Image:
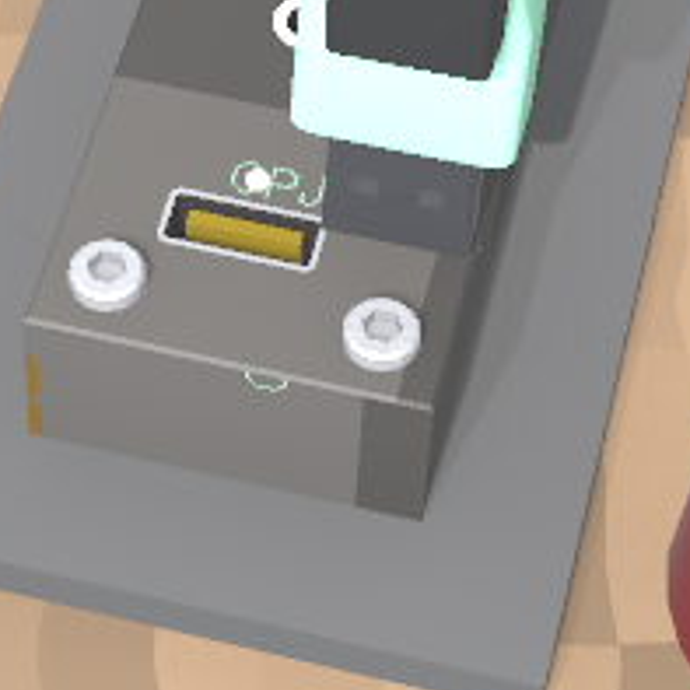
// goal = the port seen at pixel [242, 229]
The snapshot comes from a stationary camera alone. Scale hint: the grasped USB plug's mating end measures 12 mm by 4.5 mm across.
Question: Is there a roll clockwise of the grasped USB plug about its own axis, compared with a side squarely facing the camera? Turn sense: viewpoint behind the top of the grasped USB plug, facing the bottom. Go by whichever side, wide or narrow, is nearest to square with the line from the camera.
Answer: yes
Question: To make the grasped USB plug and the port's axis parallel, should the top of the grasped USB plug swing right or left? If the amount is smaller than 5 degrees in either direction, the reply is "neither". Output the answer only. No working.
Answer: neither
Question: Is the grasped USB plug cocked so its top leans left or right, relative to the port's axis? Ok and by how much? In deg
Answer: 1 degree right
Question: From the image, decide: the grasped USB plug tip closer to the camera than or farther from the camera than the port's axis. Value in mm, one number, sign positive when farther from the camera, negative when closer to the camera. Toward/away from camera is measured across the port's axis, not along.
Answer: 0
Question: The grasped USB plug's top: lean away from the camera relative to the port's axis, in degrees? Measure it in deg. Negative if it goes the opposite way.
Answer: 10
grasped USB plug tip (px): [398, 227]
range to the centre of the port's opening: 27.2 cm
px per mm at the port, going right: 12.3
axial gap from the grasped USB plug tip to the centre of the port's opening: 2 mm
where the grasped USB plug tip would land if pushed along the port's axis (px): [397, 241]
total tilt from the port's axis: 10 degrees
